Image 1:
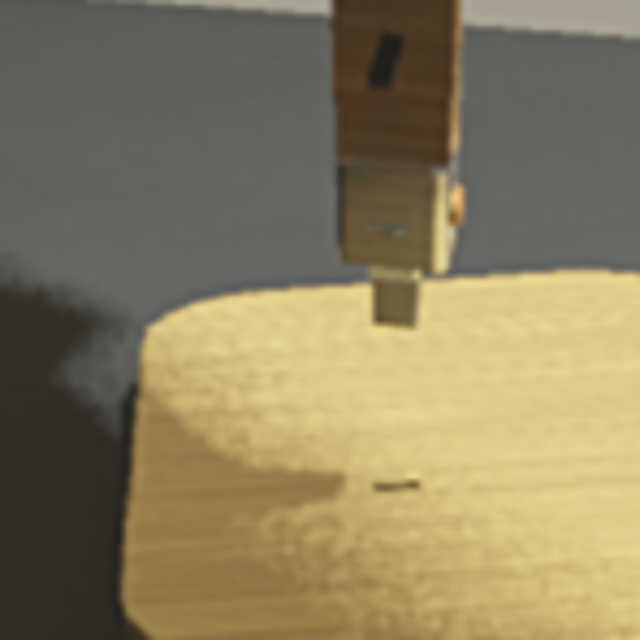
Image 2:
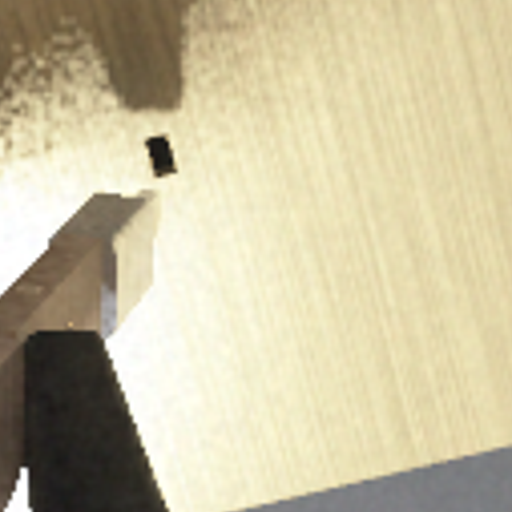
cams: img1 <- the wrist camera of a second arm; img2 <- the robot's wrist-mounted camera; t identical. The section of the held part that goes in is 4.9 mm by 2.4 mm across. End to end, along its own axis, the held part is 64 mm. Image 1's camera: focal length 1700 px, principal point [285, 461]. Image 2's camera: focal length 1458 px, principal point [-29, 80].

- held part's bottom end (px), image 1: [395, 320]
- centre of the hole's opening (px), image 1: [396, 484]
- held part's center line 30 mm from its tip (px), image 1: [397, 79]
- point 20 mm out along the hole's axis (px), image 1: [391, 315]
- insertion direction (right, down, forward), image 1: [0.05, 0.91, 0.41]
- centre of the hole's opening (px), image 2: [161, 156]
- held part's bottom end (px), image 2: [150, 208]
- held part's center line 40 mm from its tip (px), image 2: [12, 364]
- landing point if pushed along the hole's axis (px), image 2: [143, 162]
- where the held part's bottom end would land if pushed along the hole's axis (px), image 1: [400, 493]
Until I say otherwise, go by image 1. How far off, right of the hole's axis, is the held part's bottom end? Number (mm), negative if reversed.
0.4
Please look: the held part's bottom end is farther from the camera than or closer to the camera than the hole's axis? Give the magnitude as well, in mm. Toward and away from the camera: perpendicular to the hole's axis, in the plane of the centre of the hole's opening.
closer, 2.4 mm
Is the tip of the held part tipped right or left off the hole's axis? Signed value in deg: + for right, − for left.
-1
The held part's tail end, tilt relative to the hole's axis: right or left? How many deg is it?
right, 1°
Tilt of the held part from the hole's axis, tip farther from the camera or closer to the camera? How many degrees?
farther, 22°
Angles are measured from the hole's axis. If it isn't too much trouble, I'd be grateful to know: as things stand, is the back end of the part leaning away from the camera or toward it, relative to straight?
Toward
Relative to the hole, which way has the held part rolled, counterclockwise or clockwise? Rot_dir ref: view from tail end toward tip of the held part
clockwise
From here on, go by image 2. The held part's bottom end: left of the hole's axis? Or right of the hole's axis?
left
